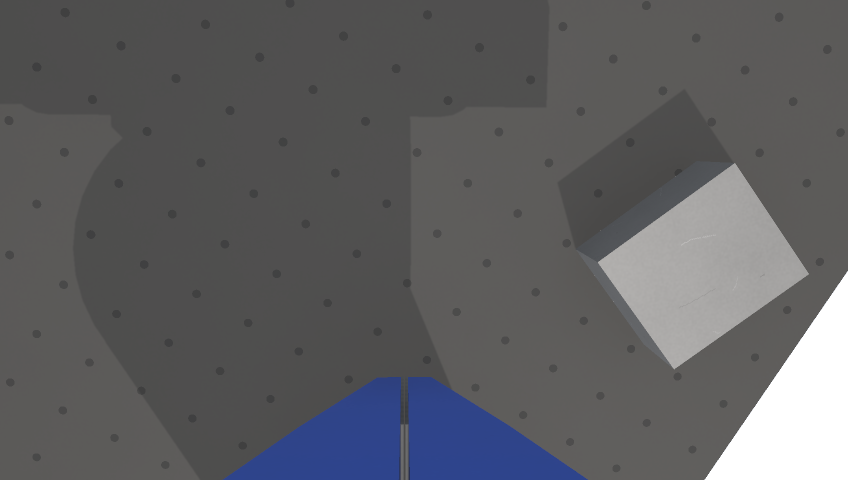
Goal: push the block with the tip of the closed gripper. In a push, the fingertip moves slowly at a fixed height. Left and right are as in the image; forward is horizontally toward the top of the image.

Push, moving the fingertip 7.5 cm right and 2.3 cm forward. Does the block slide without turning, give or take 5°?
No
